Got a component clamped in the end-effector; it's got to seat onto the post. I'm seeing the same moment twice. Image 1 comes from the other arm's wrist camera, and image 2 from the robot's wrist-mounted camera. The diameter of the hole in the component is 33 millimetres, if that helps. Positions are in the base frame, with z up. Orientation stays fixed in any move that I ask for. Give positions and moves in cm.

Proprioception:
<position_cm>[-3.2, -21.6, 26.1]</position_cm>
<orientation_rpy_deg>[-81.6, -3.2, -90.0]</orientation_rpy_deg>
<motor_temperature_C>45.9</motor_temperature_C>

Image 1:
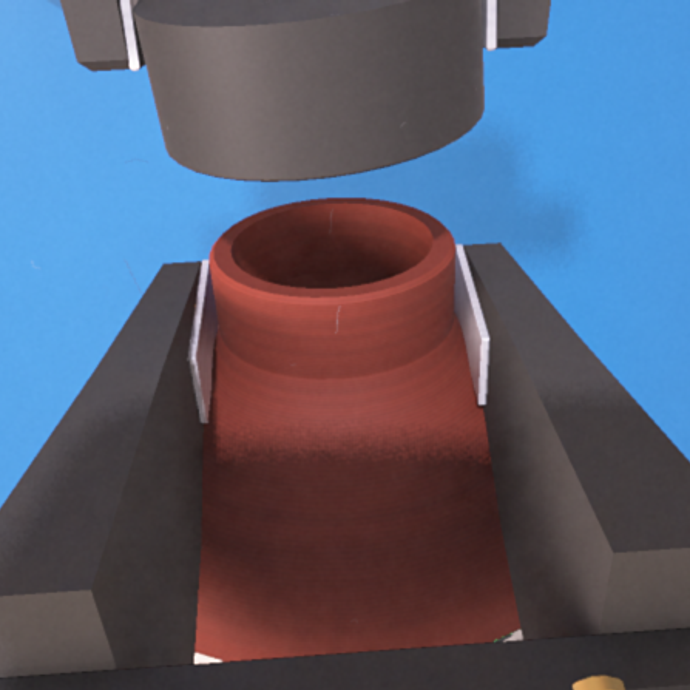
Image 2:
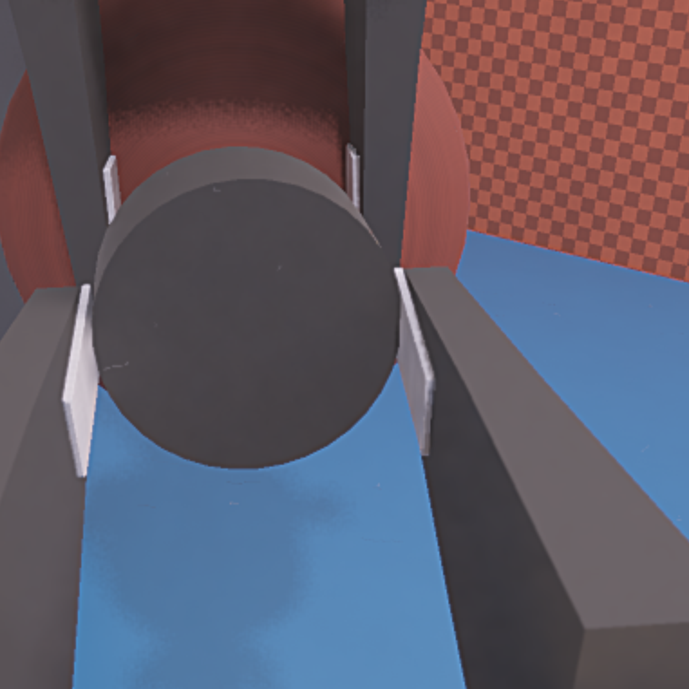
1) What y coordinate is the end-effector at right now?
-21.6 cm

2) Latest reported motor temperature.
45.9 C
